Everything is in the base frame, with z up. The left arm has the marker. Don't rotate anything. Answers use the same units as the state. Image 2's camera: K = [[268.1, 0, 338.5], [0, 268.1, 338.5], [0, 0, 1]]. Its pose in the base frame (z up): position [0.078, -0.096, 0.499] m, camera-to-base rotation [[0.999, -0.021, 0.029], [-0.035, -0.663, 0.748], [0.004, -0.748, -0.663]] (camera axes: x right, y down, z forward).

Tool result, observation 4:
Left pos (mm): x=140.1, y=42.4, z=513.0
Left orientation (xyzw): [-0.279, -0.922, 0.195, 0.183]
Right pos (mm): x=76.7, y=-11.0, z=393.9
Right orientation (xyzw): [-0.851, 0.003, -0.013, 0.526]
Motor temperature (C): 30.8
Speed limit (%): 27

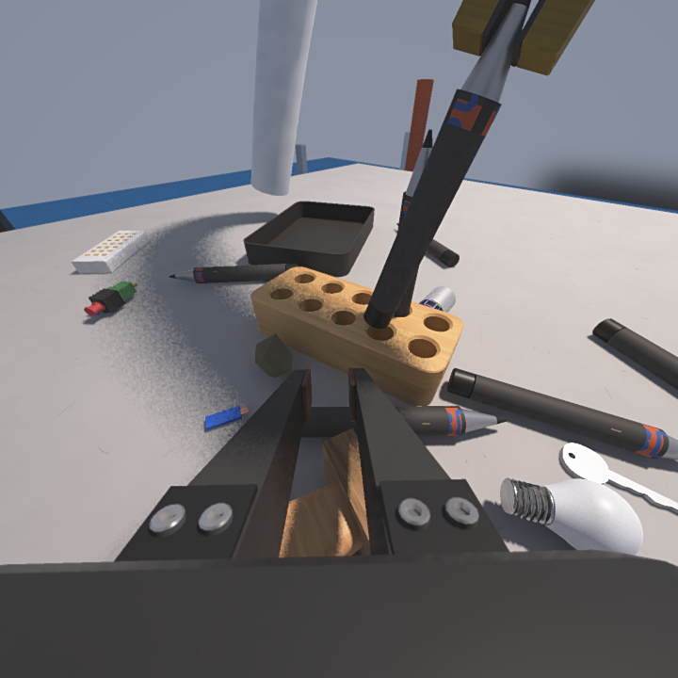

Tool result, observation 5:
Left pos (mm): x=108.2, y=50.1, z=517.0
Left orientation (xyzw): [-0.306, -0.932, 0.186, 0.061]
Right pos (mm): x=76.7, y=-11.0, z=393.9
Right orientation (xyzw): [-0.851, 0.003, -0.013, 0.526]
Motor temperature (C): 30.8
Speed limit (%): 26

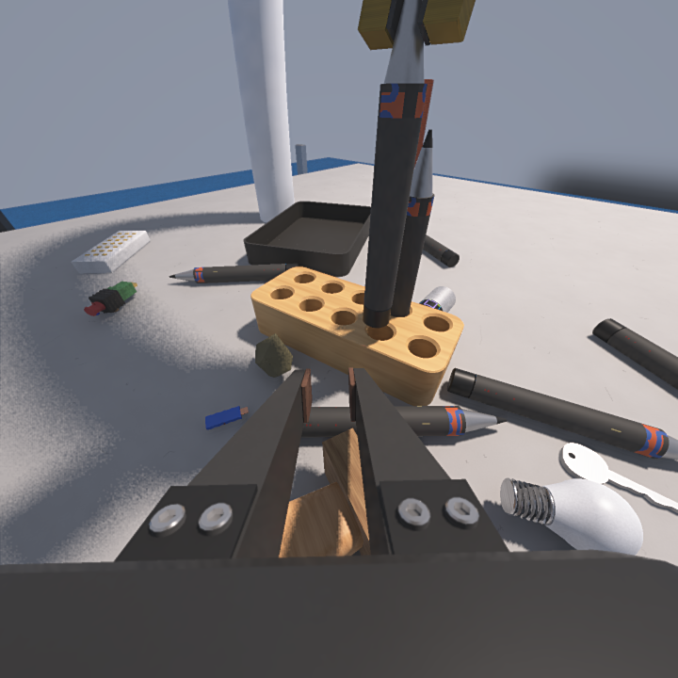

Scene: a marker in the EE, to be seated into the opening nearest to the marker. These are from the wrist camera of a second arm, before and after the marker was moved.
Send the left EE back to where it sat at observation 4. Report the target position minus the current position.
x=31.9, y=-7.7, z=-4.0
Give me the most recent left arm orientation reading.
[-0.306, -0.932, 0.186, 0.061]
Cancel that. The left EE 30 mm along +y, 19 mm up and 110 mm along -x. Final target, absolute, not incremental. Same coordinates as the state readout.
x=-1.8, y=80.1, z=536.0
